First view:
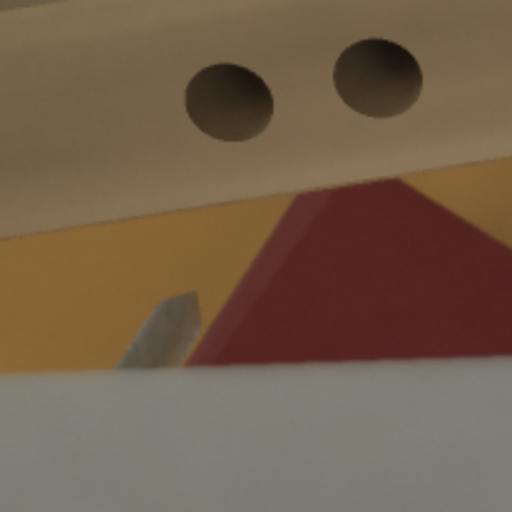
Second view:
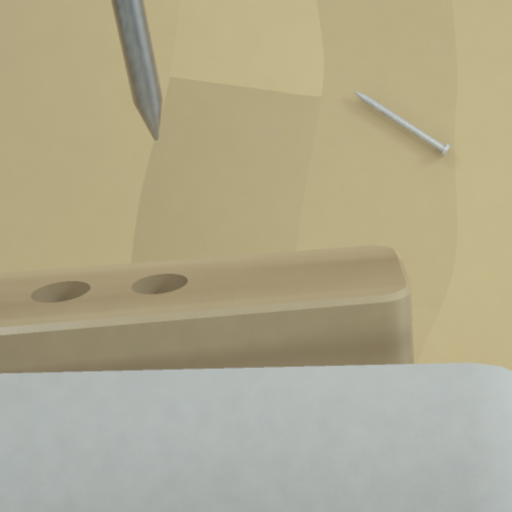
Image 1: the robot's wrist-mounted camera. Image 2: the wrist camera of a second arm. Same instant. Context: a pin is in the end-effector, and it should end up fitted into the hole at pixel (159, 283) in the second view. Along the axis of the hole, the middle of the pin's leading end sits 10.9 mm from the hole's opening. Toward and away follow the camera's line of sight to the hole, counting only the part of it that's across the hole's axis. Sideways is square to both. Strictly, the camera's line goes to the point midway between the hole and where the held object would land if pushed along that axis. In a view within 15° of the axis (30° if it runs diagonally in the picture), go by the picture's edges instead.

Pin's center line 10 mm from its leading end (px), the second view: (130, 16)
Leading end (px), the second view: (156, 139)
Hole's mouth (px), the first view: (229, 103)
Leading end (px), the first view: (194, 293)
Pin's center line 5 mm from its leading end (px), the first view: (167, 335)
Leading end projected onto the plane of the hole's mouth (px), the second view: (174, 265)

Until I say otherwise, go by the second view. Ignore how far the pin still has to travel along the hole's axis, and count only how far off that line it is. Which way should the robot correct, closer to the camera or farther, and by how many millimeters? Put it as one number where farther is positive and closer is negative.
-3.9 mm
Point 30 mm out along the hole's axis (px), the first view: (76, 472)

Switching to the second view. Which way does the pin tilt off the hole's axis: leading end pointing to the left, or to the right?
Right

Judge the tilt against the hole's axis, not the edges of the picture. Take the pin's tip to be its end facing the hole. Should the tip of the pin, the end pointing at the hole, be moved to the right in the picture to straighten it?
No

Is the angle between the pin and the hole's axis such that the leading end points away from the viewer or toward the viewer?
Away

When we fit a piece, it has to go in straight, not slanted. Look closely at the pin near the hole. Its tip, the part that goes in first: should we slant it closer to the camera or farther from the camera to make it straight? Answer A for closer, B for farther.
A
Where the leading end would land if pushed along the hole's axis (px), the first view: (238, 176)
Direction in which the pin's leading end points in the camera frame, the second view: [-0.01, 0.84, 0.54]

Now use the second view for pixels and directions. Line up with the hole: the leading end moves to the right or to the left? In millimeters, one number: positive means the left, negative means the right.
1.3

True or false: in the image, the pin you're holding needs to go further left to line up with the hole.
True

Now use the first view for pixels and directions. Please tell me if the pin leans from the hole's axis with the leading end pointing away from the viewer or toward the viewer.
Away
